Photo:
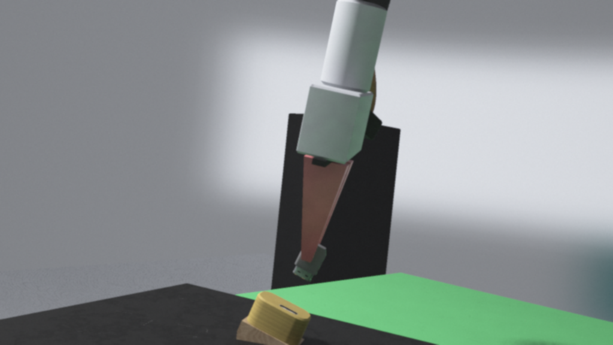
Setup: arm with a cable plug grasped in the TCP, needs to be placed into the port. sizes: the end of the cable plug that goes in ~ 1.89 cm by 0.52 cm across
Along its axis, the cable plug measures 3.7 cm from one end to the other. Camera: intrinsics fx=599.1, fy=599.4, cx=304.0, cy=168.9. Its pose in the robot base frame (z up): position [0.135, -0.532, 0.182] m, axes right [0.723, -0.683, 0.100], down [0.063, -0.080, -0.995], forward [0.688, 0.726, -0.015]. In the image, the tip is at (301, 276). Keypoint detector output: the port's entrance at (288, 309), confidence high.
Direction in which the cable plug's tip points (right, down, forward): [-0.43, 0.87, 0.23]
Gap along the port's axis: 0.037 m
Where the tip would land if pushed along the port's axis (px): (286, 310)
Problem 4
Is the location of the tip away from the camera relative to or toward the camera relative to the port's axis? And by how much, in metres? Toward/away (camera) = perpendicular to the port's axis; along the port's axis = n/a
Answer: Hard to tell from this view: somewhere between 0.017 m toward and 0.004 m toward. I'd look again from closer, or from another side.
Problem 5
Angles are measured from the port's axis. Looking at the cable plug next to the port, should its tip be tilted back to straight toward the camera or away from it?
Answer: Its tip should be tilted back toward the camera.
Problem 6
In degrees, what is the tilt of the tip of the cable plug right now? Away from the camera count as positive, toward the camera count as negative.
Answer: +8°
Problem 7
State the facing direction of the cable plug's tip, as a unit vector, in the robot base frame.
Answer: [-0.10, 0.39, -0.92]
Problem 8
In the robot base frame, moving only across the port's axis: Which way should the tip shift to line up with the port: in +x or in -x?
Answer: +x
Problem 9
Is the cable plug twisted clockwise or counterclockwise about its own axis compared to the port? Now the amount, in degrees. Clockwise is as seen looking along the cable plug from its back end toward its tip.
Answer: Counterclockwise, 4°
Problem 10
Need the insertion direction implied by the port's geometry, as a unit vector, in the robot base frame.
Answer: [-0.17, 0.26, -0.95]
